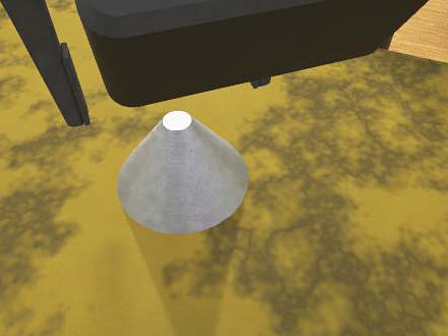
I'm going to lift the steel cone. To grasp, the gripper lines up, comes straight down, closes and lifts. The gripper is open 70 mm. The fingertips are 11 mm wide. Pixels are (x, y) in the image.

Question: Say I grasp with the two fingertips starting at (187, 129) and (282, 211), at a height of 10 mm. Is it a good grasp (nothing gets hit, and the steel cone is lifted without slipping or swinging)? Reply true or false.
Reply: false
